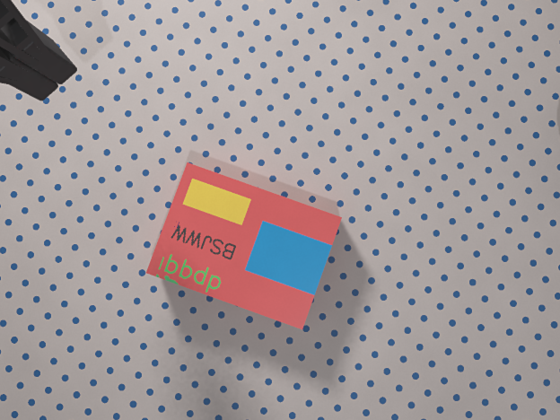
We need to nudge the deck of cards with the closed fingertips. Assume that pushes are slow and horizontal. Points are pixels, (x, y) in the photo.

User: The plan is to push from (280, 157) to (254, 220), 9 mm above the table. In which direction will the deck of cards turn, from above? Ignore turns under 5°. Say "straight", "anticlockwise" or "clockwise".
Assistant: straight
